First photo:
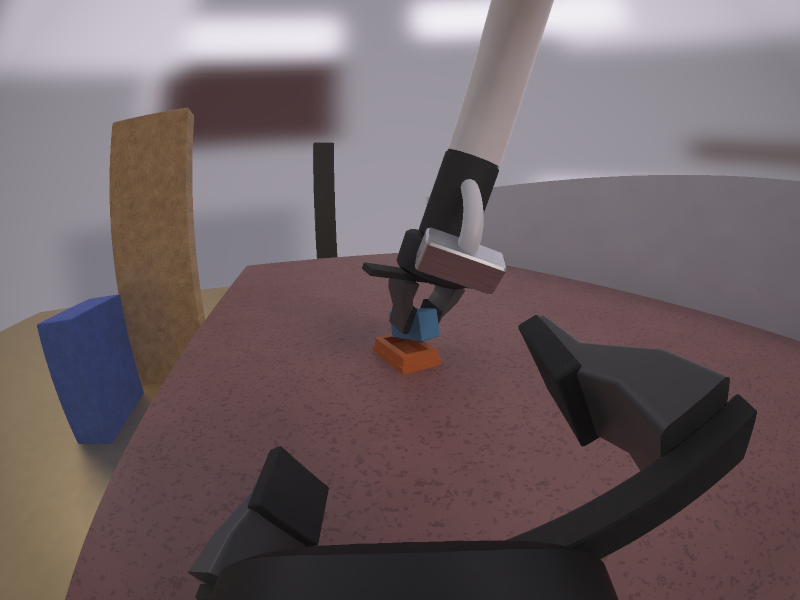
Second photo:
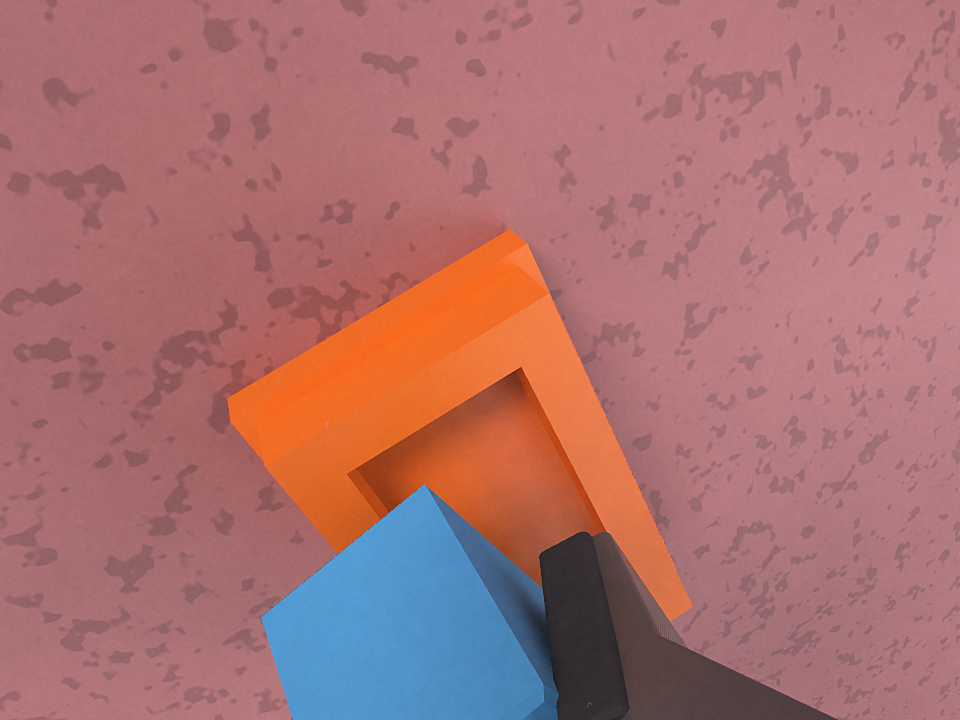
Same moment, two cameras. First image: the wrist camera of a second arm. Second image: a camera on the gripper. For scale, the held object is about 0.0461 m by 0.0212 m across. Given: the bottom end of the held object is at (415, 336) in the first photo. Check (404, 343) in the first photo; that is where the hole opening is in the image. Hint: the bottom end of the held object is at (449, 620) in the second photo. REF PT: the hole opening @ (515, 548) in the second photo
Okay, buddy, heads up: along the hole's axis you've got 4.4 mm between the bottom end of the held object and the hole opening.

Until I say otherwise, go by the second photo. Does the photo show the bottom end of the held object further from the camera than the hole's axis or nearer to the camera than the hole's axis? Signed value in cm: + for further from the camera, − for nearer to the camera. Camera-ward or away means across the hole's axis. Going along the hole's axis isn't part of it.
0.08

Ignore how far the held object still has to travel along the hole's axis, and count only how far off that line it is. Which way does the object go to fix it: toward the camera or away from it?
Toward the camera, 0.8 mm.

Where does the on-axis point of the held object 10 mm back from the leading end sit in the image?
(486, 689)

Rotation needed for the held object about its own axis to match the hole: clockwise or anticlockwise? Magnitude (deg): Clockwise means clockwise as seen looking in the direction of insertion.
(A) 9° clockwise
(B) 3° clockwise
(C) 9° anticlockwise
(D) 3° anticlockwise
A

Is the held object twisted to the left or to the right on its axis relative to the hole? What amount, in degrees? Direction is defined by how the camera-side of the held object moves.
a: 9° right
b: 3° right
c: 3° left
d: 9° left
d

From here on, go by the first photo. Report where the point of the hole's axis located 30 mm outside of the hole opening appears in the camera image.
(404, 312)

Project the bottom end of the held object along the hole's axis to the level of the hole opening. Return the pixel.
(415, 341)

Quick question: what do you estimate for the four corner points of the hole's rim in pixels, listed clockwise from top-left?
(383, 338), (403, 334), (428, 349), (406, 354)

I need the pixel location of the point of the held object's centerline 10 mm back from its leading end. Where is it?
(413, 326)

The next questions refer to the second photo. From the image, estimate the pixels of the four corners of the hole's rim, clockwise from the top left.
(346, 474), (521, 366), (645, 606), (511, 692)

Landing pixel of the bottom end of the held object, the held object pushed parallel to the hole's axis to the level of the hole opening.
(439, 595)

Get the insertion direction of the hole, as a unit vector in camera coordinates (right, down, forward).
[-0.33, -0.44, 0.83]

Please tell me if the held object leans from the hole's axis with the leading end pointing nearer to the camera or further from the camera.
Nearer

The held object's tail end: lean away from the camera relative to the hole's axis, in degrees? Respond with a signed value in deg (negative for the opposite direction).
10

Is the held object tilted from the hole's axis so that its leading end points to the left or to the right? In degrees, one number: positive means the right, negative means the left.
-3

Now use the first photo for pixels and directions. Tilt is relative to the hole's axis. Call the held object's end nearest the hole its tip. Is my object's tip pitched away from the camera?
No.
